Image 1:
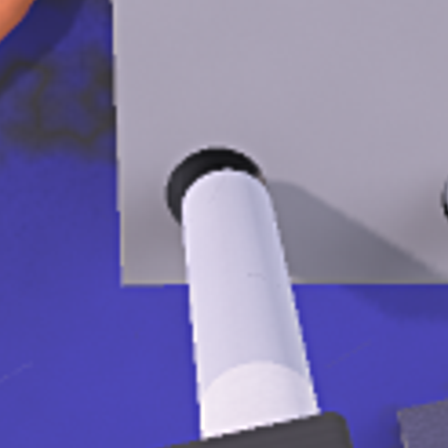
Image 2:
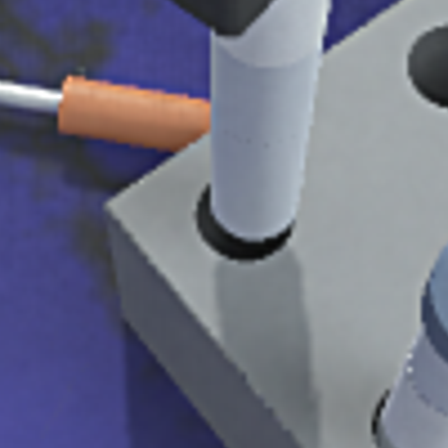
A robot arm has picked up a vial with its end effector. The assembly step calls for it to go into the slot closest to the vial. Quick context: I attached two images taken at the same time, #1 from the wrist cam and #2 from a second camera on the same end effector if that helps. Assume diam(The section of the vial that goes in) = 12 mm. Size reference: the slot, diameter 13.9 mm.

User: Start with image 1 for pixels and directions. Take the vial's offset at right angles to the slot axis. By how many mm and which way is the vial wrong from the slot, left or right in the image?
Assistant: 1.0 mm right
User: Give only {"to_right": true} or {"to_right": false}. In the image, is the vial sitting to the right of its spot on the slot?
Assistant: {"to_right": true}
